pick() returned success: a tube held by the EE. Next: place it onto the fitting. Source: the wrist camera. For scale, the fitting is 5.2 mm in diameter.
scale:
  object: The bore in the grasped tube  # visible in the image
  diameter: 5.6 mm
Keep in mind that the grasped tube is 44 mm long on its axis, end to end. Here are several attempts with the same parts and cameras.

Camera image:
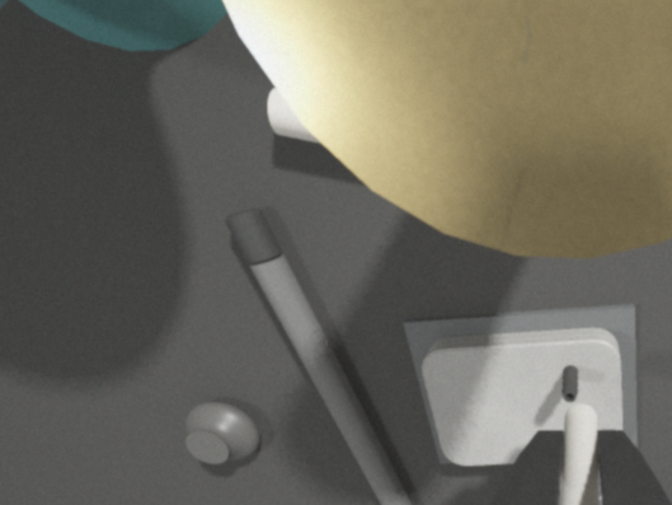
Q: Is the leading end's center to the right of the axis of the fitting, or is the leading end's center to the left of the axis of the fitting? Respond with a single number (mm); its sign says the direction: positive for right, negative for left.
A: 3
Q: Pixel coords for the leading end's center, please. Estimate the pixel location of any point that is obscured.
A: (580, 417)
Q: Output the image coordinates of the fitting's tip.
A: (569, 397)
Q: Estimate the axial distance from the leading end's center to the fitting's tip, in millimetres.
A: 14 mm

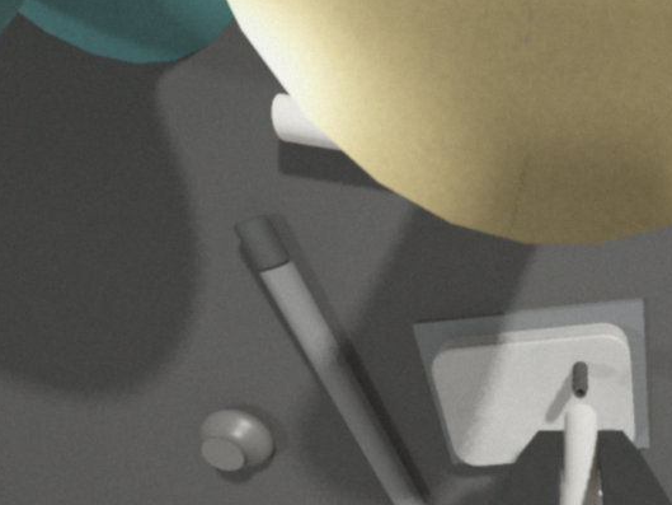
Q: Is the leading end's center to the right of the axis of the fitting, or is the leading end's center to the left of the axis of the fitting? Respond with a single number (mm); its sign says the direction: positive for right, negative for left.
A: 0
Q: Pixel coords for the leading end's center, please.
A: (580, 417)
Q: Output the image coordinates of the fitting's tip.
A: (580, 392)
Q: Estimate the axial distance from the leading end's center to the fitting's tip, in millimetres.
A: 14 mm

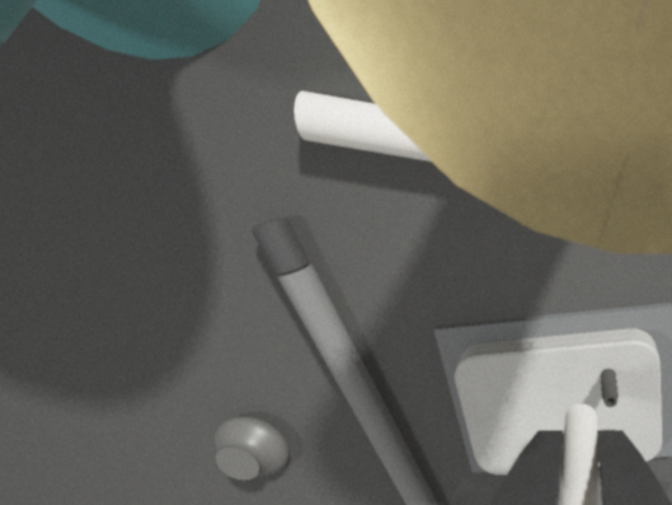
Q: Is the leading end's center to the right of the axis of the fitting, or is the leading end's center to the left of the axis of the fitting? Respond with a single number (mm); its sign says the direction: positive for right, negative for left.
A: -9
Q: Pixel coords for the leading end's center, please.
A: (580, 417)
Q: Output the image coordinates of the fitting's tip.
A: (610, 401)
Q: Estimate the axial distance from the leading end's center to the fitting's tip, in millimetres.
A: 7 mm

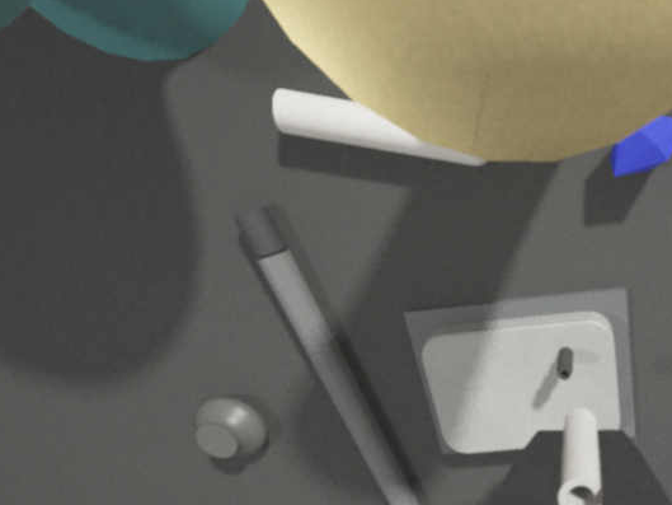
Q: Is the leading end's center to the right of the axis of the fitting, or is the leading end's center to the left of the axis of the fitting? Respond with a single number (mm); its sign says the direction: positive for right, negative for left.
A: 5
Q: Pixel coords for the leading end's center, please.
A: (580, 422)
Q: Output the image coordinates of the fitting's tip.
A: (564, 374)
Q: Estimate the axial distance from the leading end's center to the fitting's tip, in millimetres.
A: 21 mm

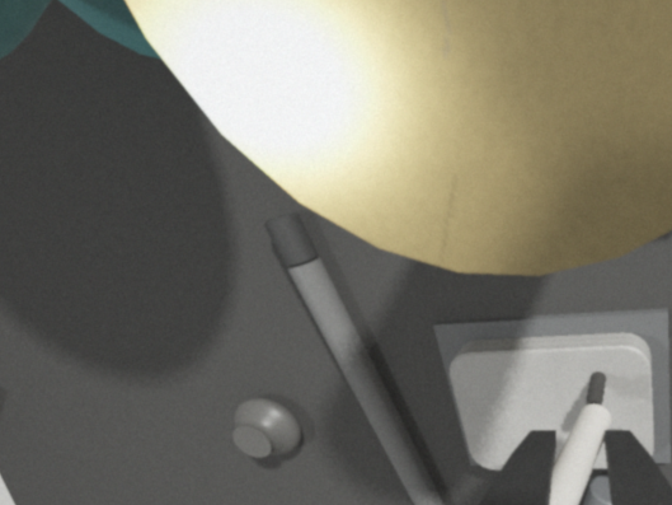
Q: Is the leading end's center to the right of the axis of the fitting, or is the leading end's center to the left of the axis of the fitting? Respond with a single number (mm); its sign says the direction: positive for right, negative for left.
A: 1
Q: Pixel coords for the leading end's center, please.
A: (595, 417)
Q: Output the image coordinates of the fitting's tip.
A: (593, 405)
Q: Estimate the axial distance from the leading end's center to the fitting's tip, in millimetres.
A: 7 mm
